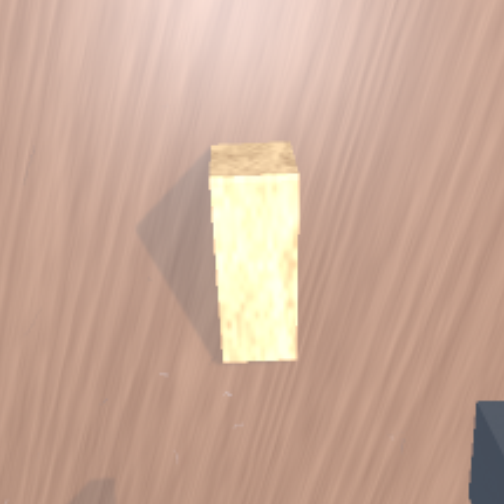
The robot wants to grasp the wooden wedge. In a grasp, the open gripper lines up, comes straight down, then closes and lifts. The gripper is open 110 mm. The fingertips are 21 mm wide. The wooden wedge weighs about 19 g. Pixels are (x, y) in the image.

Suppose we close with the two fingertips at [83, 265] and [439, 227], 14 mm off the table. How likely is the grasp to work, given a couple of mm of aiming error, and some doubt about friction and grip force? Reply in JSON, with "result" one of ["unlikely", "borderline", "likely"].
{"result": "likely"}
